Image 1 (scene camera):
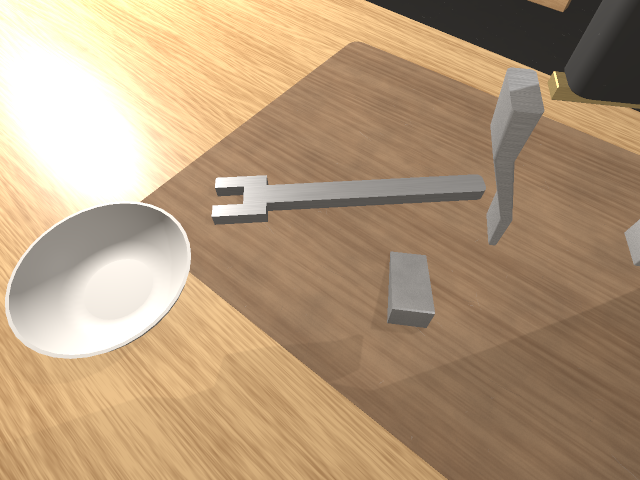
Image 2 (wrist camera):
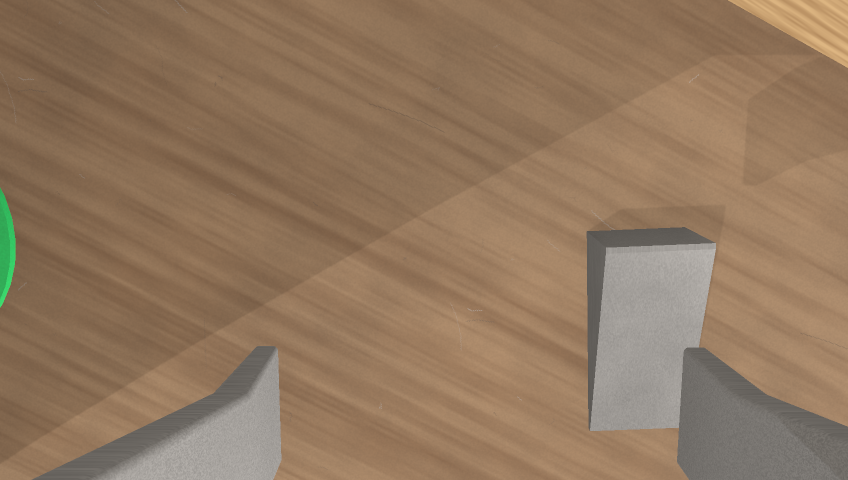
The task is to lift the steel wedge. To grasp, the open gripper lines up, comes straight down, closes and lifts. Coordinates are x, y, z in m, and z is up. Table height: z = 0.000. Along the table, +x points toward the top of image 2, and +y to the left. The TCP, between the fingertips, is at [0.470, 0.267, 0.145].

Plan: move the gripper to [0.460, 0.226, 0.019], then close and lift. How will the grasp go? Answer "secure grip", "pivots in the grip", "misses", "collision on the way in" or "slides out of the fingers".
collision on the way in
